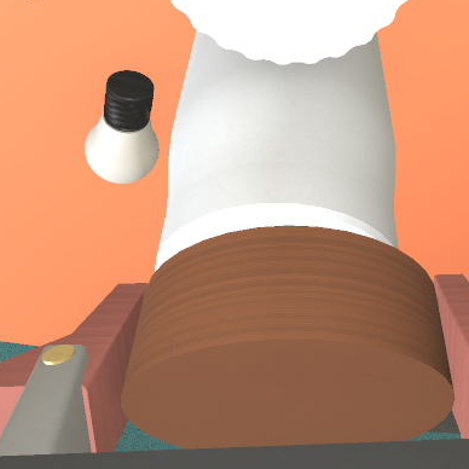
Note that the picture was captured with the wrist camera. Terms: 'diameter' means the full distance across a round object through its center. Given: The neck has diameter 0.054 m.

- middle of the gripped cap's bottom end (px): [293, 310]
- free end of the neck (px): [280, 283]
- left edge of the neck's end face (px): [161, 282]
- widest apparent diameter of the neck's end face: 236 px
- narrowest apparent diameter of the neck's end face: 125 px
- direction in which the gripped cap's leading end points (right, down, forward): [-0.03, -0.72, 0.69]
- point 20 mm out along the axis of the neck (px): [276, 373]
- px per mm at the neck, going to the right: 4.5
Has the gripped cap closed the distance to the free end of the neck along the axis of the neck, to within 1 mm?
no
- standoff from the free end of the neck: 7.5 mm
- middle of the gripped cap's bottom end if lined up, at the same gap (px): [279, 314]
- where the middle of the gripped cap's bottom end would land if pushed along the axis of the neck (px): [293, 279]
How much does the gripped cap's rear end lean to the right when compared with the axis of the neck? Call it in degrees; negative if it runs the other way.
-0.3
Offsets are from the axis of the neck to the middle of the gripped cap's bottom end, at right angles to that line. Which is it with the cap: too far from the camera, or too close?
Too close to the camera, 1.7 mm.
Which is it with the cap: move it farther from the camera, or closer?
Move it farther from the camera, 1.7 mm.
